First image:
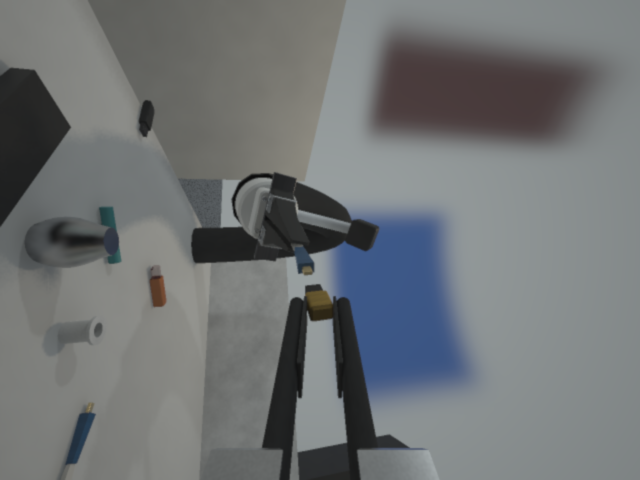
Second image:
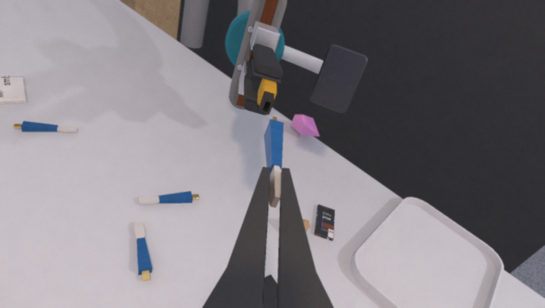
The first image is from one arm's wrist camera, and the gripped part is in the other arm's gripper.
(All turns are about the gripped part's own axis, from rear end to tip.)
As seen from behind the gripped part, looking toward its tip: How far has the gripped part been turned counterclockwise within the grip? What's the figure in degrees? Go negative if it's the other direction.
-16.9
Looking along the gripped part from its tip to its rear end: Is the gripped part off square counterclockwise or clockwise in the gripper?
Counterclockwise
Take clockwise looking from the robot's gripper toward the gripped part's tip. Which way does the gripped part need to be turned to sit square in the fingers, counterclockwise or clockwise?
Counterclockwise
